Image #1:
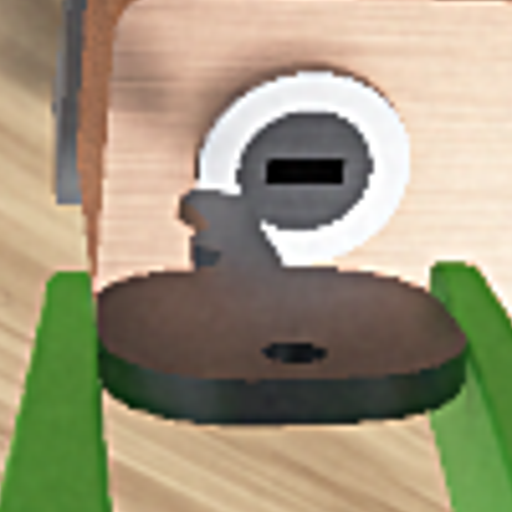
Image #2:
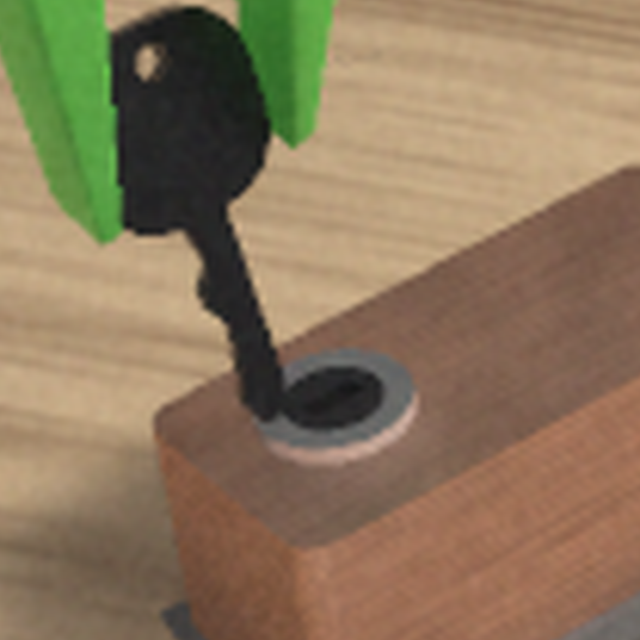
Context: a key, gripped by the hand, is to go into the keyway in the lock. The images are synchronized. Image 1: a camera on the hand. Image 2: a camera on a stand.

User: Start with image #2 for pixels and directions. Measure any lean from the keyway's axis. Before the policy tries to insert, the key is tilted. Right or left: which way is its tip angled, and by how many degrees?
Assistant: Right, 8 degrees
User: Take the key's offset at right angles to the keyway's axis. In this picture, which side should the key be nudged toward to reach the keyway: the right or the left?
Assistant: It should be nudged toward the right.
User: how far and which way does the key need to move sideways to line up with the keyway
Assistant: 8 mm right
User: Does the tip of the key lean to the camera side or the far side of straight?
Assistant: It leans to the camera side, by 14°.
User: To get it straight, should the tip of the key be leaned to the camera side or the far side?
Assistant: Lean it 14° to the far side.
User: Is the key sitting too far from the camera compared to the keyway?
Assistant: No
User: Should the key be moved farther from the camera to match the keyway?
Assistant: Yes
